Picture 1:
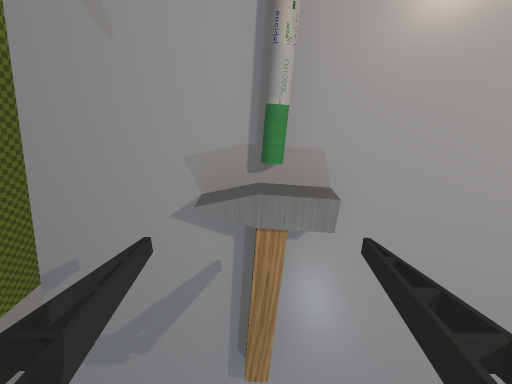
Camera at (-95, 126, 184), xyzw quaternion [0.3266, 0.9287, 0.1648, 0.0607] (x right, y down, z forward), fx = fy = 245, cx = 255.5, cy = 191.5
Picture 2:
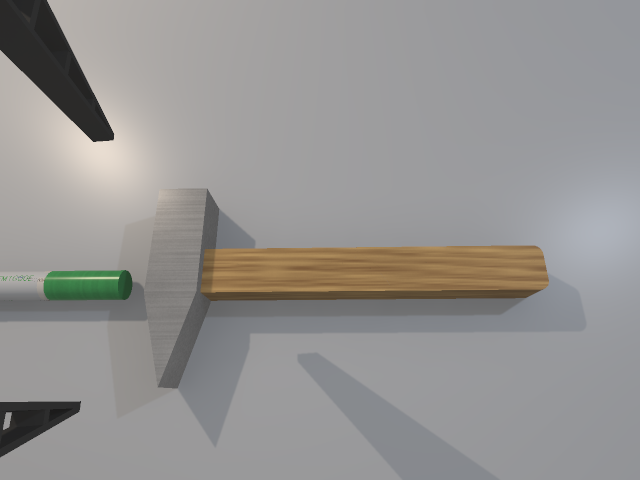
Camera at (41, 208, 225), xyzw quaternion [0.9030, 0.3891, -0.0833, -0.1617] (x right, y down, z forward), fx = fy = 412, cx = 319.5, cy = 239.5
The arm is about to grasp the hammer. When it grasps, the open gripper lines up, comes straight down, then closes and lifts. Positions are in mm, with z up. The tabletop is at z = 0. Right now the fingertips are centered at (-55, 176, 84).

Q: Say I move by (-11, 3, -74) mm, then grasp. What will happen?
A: A finger catches its edge, and pushes it aside.

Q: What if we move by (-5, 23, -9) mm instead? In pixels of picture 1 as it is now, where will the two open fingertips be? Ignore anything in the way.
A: (197, 259) and (384, 260)

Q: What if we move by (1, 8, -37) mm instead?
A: (184, 221) and (343, 221)
